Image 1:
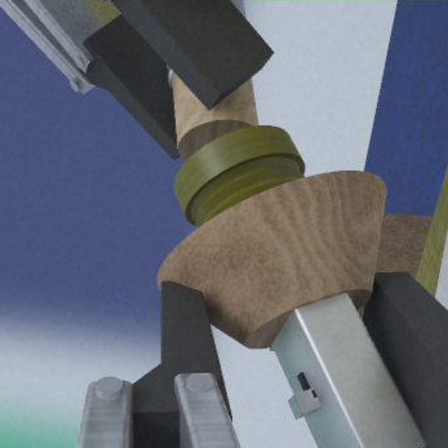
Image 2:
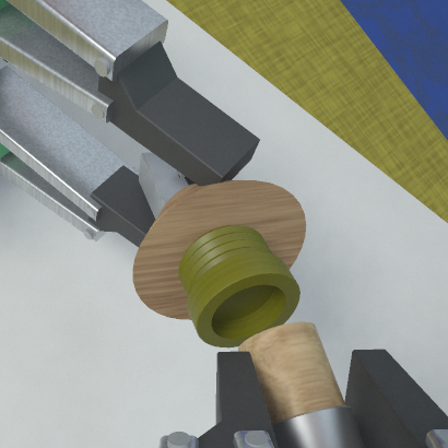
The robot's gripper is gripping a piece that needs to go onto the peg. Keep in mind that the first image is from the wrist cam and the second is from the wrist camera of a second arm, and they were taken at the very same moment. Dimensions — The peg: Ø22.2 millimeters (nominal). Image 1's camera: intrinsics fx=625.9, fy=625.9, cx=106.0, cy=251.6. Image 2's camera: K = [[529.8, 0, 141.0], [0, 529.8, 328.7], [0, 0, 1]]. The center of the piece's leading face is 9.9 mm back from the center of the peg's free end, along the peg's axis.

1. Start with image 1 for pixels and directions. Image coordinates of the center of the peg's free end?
(219, 145)

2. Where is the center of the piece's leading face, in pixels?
(231, 166)

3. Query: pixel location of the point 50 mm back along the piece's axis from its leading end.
(318, 344)

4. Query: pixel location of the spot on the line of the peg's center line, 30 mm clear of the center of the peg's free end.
(230, 244)

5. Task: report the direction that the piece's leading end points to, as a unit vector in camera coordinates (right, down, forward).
[-0.30, -0.85, 0.43]

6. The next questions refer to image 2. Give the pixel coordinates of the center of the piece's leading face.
(248, 313)

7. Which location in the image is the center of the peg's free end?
(276, 339)

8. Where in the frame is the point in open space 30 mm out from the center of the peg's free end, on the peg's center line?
(245, 249)

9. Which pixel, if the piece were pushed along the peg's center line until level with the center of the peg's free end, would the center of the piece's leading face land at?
(259, 344)

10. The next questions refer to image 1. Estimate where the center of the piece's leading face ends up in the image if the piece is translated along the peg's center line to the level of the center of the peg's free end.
(227, 134)

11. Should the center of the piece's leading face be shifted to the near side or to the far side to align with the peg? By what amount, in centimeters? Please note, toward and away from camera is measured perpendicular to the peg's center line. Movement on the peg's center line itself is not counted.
Far side, 0.4 cm

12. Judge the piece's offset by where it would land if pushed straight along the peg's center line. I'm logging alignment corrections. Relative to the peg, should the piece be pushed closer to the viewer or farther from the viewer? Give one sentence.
It should be pushed farther from the viewer.
